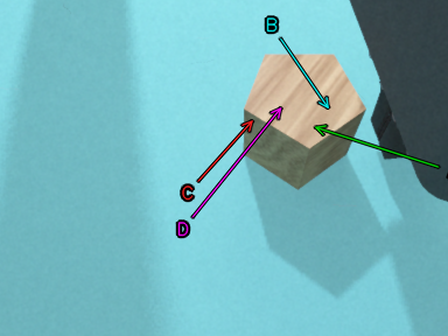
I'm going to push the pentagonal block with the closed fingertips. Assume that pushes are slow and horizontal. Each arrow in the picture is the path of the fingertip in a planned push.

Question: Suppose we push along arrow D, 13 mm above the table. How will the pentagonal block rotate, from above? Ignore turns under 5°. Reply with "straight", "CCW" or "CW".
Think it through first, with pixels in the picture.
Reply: The push goes from [192, 216] to [280, 108].
In the picture, it goes mostly up.
The center of mass is at [298, 118]. Projected to the push's height, it's at [297, 123].
The push's line passes left of the center of mass.
Pushing up, left of the center of mass, turns it clockwise.
Answer: CW
